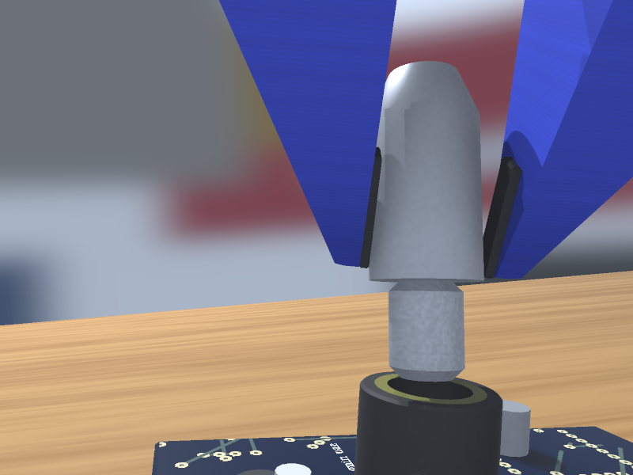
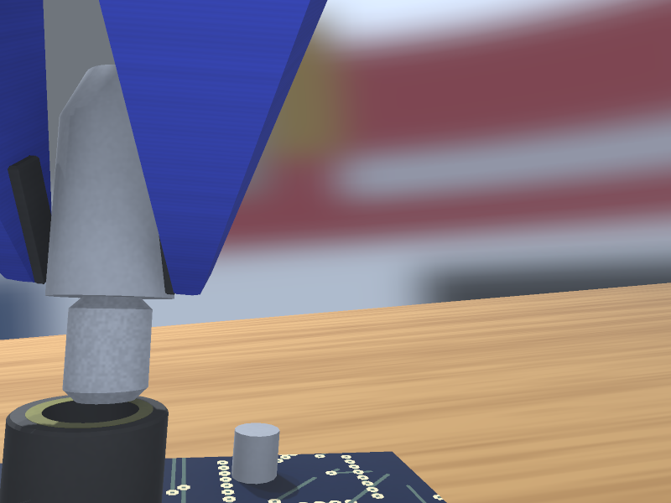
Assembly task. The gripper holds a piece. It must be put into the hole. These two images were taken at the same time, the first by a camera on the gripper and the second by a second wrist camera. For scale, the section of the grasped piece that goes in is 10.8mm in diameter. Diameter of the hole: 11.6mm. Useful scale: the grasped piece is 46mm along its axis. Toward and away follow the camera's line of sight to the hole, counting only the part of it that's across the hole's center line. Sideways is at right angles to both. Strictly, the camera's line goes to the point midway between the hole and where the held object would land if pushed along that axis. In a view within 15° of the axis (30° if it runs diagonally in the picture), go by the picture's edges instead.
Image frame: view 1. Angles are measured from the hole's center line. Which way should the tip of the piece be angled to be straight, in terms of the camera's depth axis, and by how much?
Away from the camera, 4.4°
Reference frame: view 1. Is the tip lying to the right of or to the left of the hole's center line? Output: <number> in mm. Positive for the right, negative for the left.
-0.5
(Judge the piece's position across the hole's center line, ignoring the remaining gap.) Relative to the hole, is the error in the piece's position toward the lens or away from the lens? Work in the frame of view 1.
Away from the lens
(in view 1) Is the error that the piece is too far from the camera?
Yes
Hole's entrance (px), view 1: [429, 387]
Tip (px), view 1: [426, 377]
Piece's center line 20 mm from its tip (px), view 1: [424, 240]
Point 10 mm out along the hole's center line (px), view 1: [433, 315]
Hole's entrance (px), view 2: [92, 410]
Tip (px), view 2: [105, 399]
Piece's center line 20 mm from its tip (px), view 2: [115, 254]
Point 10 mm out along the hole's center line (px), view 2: [98, 333]
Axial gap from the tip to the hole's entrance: 0.5 mm
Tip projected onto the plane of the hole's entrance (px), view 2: [105, 403]
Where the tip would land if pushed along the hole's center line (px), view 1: [426, 381]
